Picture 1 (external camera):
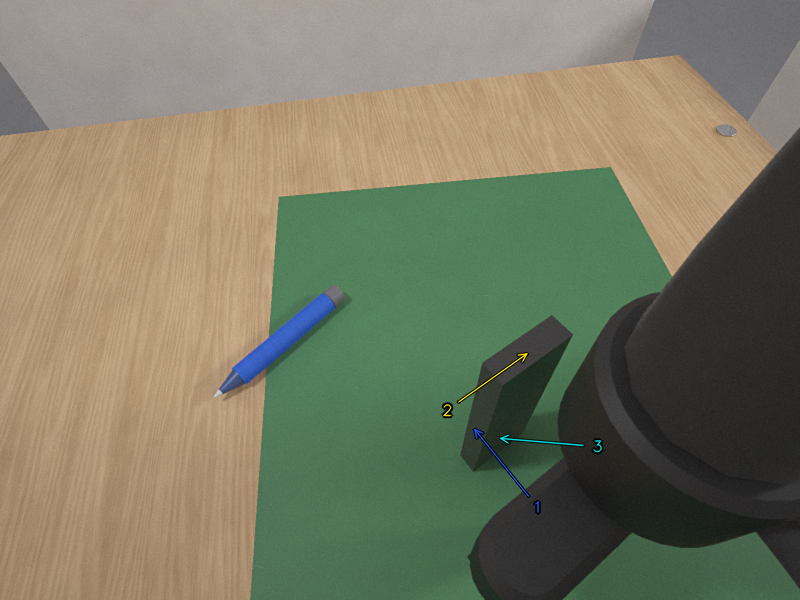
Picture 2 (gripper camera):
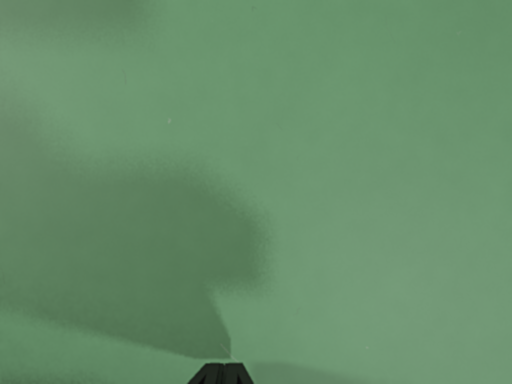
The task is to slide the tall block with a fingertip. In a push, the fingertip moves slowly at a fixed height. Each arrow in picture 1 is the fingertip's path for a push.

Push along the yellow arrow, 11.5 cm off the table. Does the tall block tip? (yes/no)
yes
